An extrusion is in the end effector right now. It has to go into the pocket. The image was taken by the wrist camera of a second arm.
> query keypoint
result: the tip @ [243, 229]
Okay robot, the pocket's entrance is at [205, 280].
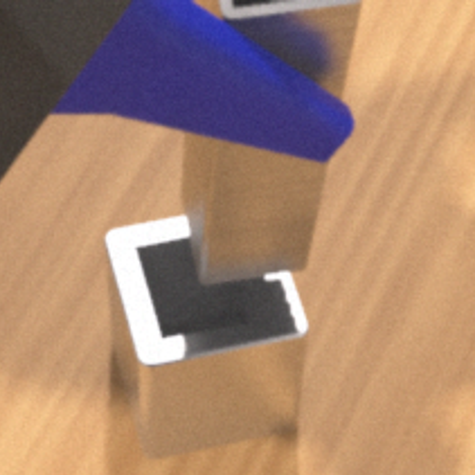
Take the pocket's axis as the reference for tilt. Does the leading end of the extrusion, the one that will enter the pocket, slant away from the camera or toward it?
away
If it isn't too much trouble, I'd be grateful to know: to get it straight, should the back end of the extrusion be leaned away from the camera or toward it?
Away
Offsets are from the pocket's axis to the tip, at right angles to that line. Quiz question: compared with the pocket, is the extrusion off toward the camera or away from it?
Away from it
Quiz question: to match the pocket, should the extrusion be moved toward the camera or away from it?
Toward it
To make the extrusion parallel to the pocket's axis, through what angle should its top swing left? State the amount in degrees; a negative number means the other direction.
3
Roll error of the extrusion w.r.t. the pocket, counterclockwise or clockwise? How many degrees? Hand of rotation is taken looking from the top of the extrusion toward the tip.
clockwise, 3°
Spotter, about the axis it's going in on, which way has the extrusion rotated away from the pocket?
Clockwise
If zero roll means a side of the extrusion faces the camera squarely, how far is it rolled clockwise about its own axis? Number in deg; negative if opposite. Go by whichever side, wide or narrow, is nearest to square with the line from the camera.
-18
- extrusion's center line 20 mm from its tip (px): [255, 142]
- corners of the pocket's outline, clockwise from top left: [133, 246], [247, 223], [278, 316], [161, 340]
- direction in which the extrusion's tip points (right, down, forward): [-0.05, 0.31, 0.95]
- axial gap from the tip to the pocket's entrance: 0.89 cm
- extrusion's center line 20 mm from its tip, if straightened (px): [248, 124]
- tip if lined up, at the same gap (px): [205, 239]
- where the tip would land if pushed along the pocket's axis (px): [241, 270]
